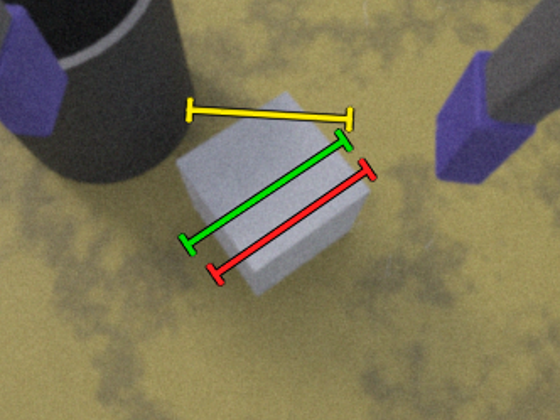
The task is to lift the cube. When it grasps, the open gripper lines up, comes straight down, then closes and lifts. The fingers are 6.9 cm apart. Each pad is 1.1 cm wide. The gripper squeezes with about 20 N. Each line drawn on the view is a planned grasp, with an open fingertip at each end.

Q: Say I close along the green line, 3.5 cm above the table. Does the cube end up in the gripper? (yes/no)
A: yes
